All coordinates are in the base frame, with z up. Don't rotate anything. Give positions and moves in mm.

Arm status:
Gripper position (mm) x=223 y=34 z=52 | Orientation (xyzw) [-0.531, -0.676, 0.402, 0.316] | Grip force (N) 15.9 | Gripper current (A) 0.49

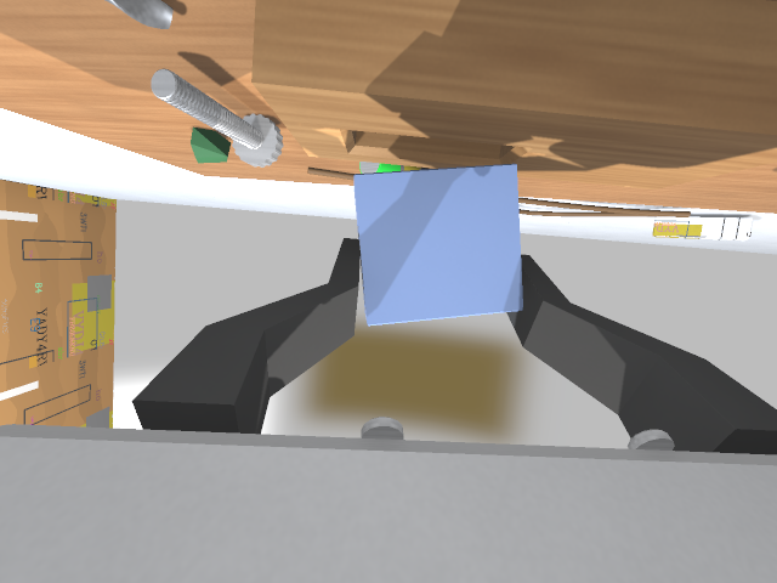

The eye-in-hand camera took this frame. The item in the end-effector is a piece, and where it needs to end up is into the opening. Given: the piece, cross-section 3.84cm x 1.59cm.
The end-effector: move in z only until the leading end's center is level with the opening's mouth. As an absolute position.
x=223 y=34 z=45
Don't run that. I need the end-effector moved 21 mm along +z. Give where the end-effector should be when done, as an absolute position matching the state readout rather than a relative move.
x=223 y=34 z=73
